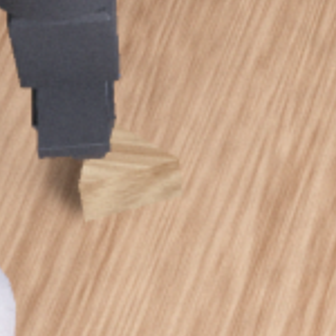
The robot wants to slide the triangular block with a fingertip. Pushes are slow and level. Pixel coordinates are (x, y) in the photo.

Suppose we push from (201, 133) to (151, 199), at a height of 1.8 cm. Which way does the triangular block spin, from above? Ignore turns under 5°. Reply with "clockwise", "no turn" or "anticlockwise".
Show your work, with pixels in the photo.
In the photo, it goes mostly down.
The center of mass is at (120, 170). Projected to the push's height, it's at (119, 166).
The push's line passes right of the center of mass.
Pushing down, right of the center of mass, turns it clockwise.
Answer: clockwise
